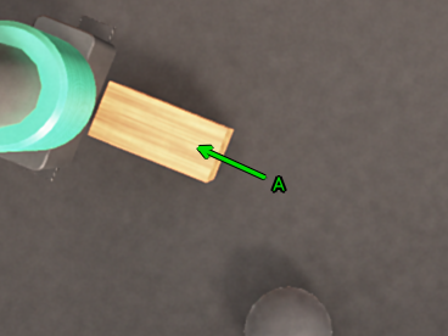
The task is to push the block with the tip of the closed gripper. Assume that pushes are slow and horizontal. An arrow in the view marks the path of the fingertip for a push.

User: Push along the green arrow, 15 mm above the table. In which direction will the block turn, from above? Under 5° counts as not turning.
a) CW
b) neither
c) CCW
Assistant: b

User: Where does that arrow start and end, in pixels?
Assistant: From (264, 177) to (200, 148)
